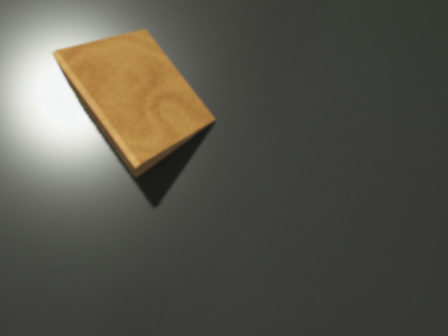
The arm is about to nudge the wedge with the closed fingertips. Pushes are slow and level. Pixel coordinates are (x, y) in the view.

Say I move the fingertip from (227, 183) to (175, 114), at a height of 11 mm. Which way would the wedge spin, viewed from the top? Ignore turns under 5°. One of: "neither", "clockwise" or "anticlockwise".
anticlockwise

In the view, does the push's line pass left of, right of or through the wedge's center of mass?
Right of it
